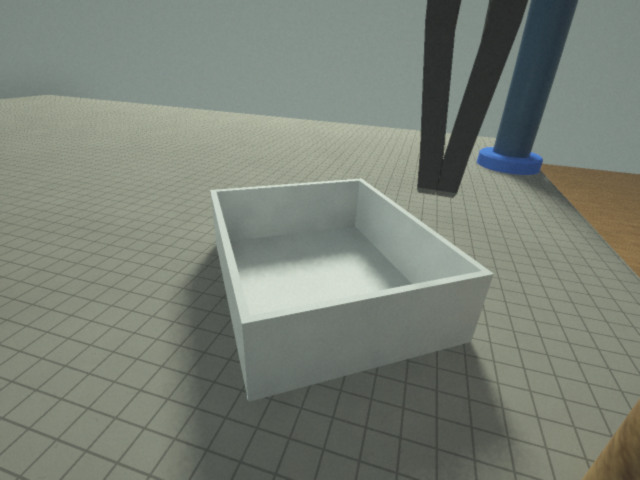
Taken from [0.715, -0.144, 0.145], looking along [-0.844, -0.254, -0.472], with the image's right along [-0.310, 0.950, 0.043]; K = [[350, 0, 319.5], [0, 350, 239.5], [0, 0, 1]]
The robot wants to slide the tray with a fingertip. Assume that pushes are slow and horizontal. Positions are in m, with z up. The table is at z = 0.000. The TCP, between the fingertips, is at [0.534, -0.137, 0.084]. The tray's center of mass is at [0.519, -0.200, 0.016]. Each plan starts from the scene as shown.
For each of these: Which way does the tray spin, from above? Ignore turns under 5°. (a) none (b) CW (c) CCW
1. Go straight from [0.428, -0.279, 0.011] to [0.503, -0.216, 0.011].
a
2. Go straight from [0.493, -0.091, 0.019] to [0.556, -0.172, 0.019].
b
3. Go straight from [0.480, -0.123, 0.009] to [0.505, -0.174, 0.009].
a
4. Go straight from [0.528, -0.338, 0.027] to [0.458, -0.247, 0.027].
b
